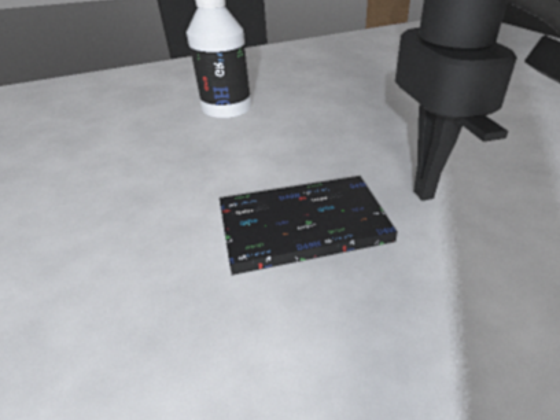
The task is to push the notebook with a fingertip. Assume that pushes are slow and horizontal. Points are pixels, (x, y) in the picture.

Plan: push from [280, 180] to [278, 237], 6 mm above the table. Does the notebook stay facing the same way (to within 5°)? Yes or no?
No
